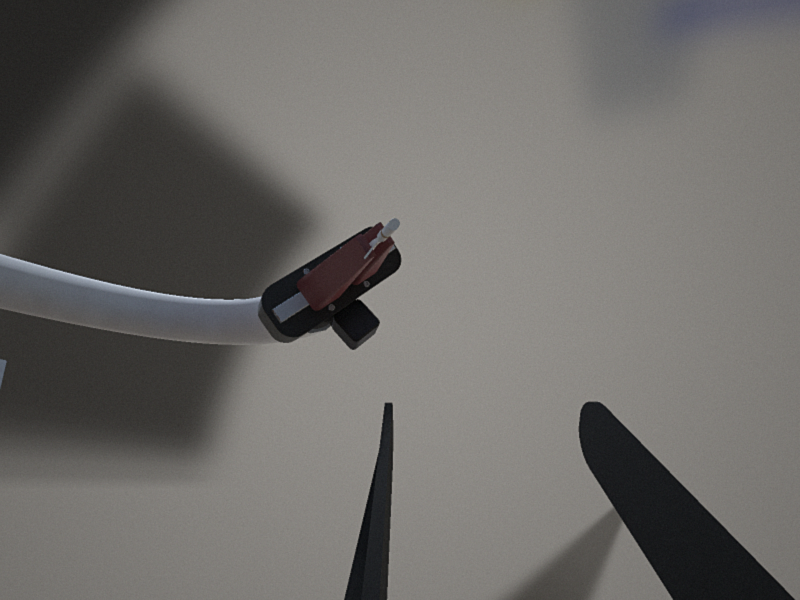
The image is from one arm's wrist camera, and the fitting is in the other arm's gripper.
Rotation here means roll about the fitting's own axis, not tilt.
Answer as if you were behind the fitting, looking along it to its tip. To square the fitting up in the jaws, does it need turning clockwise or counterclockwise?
counterclockwise

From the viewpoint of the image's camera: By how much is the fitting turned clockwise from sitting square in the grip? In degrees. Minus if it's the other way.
-18

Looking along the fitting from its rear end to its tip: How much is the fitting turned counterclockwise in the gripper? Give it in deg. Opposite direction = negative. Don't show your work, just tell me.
-18
